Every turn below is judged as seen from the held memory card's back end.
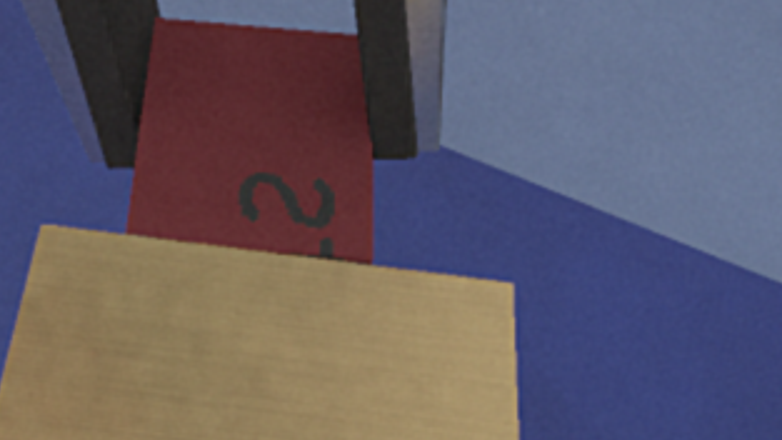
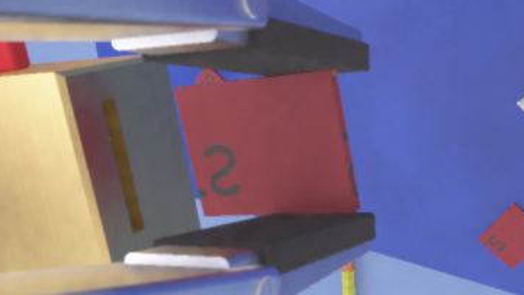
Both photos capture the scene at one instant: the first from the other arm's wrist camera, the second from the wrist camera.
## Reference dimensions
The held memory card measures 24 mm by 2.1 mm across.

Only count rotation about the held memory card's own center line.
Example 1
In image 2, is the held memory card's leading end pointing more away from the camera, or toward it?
away

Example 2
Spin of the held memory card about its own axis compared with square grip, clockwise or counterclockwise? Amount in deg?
13° counterclockwise

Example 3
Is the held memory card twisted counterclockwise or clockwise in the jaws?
counterclockwise
